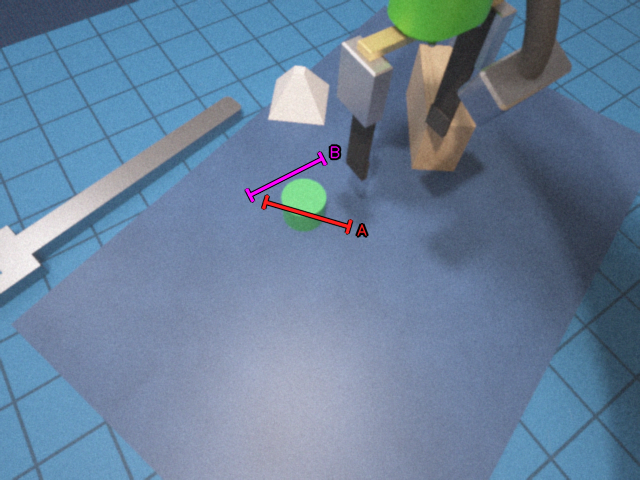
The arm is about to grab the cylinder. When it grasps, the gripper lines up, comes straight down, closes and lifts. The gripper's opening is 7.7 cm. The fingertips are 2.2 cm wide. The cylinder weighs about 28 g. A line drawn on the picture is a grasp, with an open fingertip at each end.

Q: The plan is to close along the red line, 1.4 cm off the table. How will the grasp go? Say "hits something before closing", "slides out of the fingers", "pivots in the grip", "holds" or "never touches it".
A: holds
